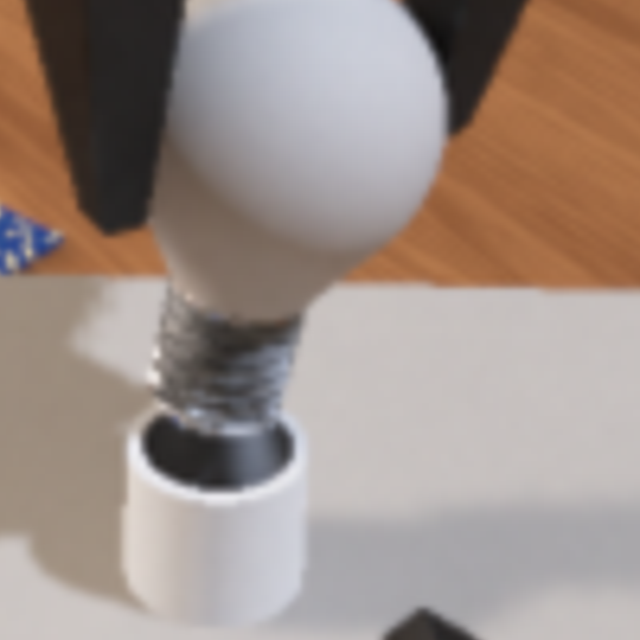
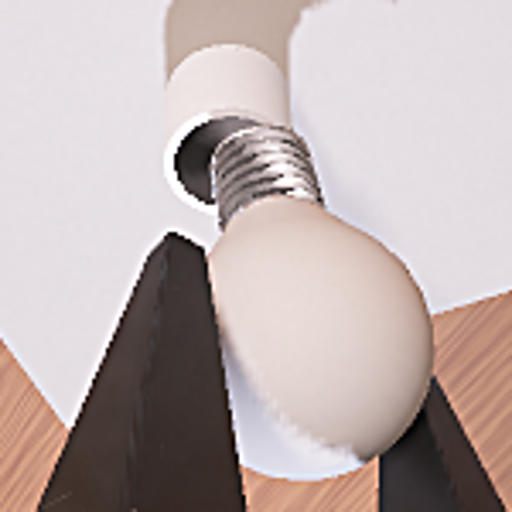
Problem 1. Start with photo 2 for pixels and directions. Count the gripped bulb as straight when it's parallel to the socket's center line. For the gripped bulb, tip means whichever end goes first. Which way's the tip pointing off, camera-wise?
Toward the camera.
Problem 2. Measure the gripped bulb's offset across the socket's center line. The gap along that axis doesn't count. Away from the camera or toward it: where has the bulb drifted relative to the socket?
Toward it
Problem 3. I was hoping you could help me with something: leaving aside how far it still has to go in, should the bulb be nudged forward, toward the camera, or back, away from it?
back
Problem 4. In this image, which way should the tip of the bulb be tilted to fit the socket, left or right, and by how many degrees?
Right, 6 degrees
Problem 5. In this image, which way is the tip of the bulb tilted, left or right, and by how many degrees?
Left, 6 degrees
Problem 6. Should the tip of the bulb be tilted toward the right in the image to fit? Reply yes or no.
yes
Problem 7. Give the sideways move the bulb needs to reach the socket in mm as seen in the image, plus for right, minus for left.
-4.0 mm
